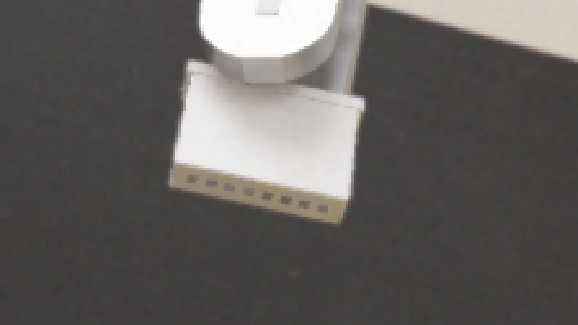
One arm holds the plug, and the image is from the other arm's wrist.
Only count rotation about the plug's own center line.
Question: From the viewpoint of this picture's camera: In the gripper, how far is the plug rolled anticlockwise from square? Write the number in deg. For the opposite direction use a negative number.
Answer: -18
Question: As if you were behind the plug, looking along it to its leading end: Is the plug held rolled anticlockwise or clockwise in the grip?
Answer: Anticlockwise
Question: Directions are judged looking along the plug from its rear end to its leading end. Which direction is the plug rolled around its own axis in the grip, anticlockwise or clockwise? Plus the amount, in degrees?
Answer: Anticlockwise, 18°
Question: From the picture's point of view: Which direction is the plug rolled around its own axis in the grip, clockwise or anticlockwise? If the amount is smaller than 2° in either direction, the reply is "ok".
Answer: Clockwise
